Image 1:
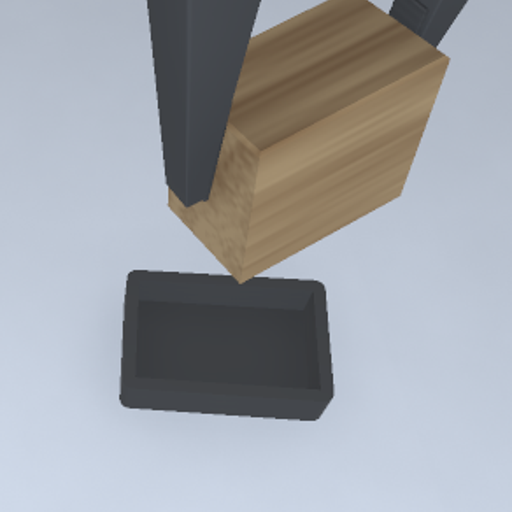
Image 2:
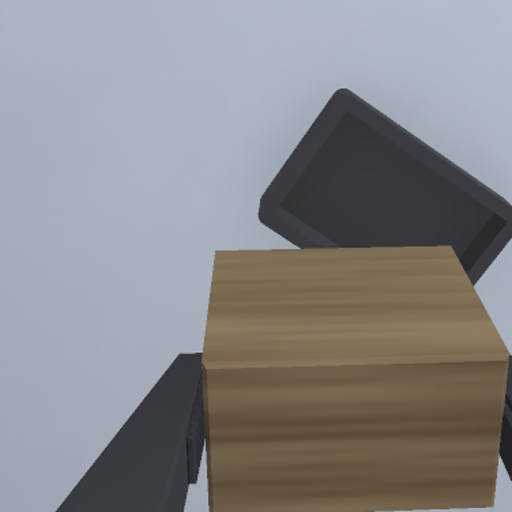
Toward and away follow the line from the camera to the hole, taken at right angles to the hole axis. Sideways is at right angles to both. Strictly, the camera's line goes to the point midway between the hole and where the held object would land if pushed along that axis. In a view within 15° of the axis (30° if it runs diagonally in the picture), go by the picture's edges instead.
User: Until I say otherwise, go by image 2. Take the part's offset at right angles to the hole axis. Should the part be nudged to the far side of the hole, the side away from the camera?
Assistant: No

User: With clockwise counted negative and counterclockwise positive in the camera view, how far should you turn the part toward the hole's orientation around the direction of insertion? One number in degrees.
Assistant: -35°

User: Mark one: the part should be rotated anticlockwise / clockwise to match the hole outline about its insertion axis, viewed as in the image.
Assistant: clockwise

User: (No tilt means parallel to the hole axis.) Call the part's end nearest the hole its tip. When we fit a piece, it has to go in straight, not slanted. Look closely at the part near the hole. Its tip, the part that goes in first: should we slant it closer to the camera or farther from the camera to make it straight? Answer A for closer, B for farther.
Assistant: B

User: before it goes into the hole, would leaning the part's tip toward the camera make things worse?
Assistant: yes

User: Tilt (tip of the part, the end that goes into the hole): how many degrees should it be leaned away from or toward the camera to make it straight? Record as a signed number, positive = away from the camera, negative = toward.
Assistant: 6°

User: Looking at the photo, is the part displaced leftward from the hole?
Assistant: Yes

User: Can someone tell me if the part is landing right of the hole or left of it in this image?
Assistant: It's landing left of it.
